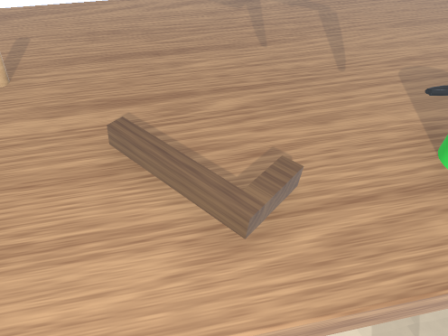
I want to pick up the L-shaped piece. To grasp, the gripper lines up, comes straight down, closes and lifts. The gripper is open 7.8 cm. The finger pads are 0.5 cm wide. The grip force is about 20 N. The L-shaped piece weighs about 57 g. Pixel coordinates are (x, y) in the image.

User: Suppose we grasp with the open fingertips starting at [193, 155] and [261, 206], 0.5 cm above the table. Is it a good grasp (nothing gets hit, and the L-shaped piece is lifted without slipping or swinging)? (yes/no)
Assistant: no
